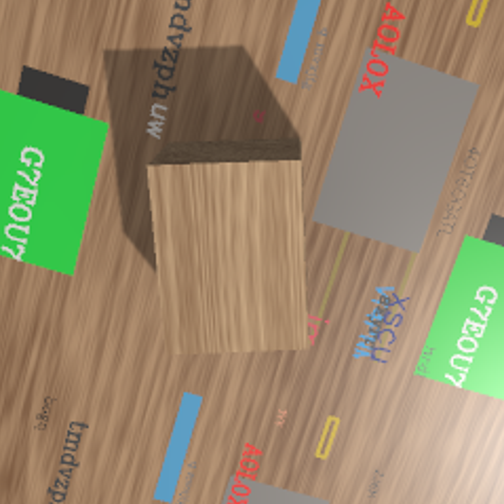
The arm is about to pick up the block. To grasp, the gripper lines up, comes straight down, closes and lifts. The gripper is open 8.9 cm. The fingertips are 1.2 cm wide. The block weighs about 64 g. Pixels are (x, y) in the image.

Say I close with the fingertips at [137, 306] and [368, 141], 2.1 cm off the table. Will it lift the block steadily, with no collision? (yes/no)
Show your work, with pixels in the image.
Way in: clear.
The fingers overlap it by 2.4 cm from their tips.
Width at the pads: 5.5 cm
Once gripped, the pads press on it about 15° from head-on.
Weight: about 64 g
Center of mass: [236, 241], 0.1 cm horizontally from the middle of where it's gripped
The pads can hold that.
Answer: yes
